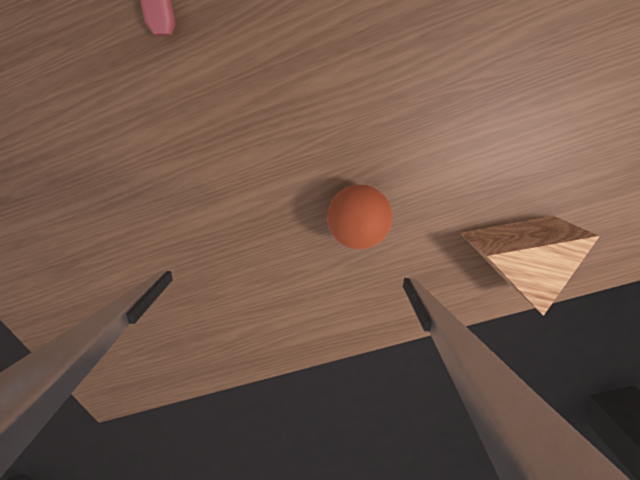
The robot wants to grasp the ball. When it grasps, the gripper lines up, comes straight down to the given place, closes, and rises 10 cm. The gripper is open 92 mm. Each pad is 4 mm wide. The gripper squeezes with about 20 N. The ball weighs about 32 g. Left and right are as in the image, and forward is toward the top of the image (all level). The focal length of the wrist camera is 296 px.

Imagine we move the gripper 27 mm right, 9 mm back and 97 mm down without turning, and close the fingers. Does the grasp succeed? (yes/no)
yes

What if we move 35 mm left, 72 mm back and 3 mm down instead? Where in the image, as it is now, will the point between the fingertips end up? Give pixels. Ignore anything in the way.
[226, 398]

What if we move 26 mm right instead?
[353, 278]

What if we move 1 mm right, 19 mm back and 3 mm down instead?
[293, 312]

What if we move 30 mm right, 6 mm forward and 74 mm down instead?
[347, 208]
